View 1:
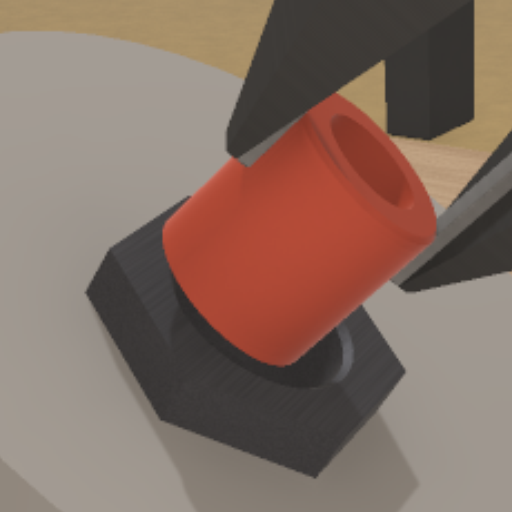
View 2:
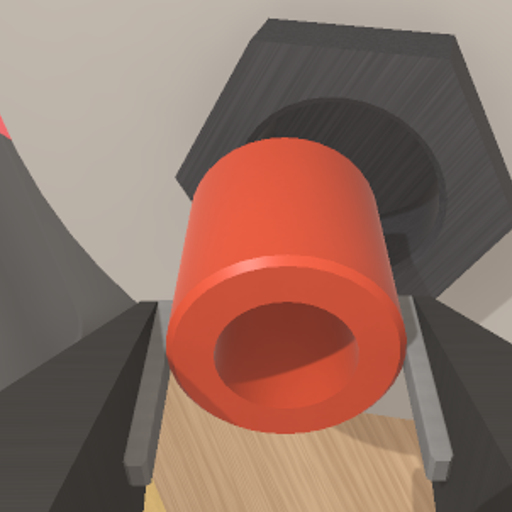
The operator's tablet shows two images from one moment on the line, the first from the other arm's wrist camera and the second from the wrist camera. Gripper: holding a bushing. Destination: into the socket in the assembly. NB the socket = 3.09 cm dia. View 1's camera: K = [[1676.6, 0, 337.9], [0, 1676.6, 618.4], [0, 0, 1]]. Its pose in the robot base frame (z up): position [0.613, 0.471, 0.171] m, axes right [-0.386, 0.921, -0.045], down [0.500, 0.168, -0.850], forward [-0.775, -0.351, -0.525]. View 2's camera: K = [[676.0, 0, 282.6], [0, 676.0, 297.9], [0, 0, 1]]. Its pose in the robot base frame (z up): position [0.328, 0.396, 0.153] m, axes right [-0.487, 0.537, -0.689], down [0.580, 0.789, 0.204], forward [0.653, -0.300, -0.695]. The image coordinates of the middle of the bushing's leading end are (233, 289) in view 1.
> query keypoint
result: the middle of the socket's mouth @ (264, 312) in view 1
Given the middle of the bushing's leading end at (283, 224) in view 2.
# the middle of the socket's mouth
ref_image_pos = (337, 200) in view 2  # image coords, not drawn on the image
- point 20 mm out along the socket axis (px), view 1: (324, 219)
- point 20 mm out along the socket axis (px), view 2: (308, 276)
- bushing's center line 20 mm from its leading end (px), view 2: (285, 304)
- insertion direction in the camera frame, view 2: [0.25, -0.62, 0.74]
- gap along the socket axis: 4.0 mm
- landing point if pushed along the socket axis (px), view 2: (290, 211)
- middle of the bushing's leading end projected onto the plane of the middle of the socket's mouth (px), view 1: (222, 307)
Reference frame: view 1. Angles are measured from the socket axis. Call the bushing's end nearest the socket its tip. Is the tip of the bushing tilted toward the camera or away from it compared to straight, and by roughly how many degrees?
Toward the camera, 7°
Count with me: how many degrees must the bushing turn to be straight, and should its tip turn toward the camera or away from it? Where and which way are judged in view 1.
7 degrees, away from the camera.
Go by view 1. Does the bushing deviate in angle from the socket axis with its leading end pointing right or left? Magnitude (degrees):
13 degrees left
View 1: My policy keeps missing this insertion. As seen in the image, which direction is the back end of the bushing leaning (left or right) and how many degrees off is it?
Right, 13 degrees
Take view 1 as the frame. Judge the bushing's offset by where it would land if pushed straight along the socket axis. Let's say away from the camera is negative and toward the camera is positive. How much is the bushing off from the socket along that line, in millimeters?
+5.7 mm
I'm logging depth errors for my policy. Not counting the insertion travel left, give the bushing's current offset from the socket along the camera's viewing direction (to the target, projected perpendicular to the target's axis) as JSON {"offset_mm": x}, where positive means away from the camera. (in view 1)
{"offset_mm": -5.7}
